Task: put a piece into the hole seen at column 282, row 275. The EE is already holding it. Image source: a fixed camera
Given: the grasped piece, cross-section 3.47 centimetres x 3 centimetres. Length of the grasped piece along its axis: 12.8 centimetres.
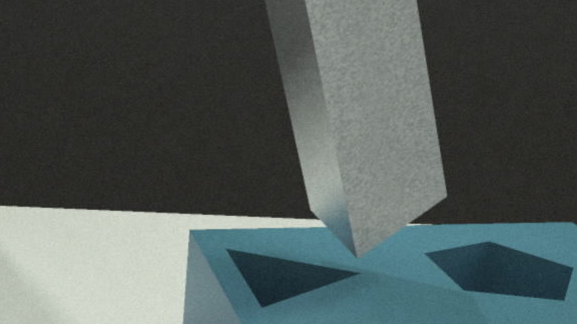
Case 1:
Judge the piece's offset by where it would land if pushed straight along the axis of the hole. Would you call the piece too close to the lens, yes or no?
No

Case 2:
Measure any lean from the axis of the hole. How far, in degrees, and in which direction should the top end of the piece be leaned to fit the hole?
17° to the right

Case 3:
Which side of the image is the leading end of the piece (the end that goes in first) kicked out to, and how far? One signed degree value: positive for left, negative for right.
-17°

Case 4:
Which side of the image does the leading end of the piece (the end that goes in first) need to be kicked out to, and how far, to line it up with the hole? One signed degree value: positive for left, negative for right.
17°

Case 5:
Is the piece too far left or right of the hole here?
right

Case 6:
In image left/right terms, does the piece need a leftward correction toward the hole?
Yes

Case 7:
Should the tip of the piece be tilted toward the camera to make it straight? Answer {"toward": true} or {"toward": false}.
{"toward": true}
